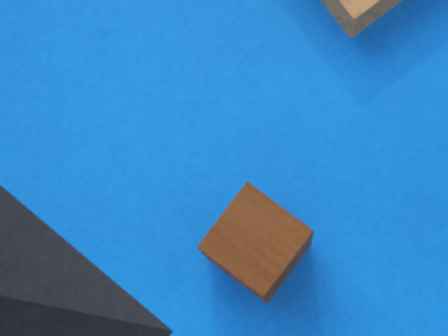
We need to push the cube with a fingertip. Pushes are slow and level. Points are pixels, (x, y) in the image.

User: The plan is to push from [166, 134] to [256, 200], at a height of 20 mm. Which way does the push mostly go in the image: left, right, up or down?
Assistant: right

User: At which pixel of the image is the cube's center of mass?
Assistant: [257, 246]

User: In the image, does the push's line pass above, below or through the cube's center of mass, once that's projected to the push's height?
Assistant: Above it

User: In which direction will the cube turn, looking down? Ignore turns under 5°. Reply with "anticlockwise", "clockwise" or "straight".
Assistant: clockwise
